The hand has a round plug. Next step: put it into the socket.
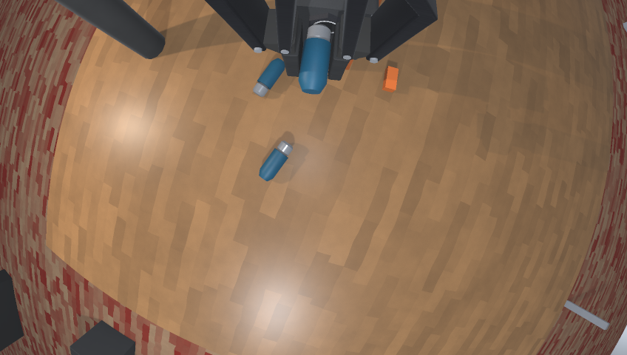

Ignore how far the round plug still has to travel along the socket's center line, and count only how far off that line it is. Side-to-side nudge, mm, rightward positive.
4.7 mm
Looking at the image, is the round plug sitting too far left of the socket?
Yes
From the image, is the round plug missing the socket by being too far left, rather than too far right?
Yes
